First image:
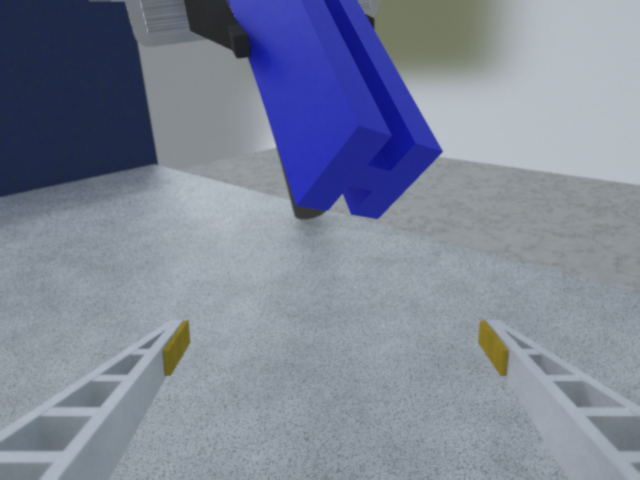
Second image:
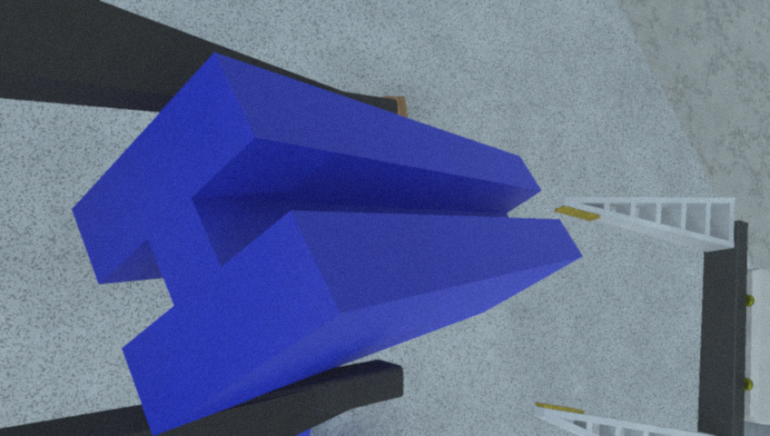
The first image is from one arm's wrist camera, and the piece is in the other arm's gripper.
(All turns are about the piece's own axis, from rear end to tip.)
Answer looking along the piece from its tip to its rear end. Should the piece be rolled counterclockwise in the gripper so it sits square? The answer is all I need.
Yes
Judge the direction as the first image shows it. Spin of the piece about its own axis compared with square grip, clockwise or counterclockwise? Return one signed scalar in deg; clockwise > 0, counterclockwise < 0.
30
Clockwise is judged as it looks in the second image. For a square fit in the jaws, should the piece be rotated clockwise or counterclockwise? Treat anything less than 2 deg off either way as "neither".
Clockwise
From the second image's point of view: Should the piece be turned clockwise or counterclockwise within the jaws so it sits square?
Clockwise
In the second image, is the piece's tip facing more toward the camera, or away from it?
Away
